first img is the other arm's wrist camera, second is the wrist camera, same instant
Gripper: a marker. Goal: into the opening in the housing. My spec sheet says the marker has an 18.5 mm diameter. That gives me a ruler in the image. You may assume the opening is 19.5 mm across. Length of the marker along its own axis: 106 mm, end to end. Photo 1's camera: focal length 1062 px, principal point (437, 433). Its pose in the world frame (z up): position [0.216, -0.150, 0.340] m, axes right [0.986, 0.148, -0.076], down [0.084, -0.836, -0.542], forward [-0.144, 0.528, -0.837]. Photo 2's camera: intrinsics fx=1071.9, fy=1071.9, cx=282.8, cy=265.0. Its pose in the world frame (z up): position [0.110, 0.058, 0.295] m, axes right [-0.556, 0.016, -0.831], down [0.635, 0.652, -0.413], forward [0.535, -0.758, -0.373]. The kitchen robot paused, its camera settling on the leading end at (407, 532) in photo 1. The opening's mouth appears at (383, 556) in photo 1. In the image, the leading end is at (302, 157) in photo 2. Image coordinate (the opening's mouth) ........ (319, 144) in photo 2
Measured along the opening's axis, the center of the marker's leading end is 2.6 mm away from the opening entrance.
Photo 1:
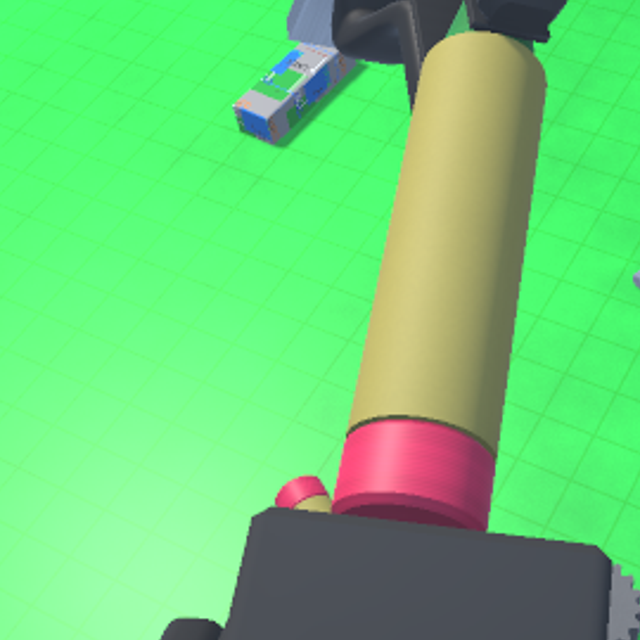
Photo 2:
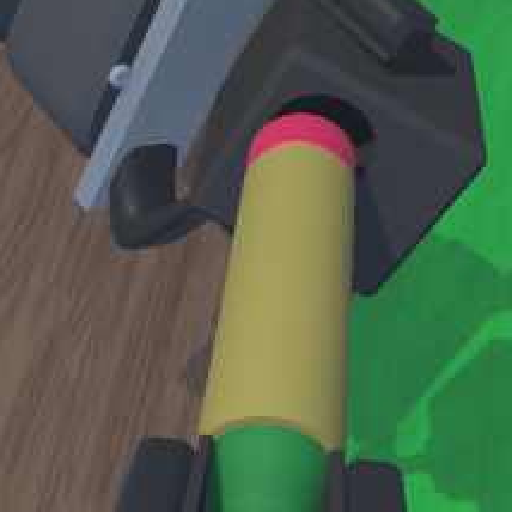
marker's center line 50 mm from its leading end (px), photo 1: (464, 194)
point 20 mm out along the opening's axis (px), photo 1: (409, 406)
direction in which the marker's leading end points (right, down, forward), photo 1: [-0.15, 0.89, -0.44]
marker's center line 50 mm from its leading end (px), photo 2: (281, 352)
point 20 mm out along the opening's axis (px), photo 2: (313, 209)
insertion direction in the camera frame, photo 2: [0.07, -0.61, 0.79]
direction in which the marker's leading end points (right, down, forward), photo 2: [0.07, -0.61, 0.79]
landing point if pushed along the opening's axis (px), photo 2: (303, 149)
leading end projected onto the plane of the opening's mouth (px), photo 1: (403, 553)

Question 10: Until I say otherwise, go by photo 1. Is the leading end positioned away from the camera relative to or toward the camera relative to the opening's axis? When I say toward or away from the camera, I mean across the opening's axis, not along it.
toward

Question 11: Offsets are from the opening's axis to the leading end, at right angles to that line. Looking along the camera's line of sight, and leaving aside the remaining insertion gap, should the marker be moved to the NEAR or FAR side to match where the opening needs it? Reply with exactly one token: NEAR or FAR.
FAR
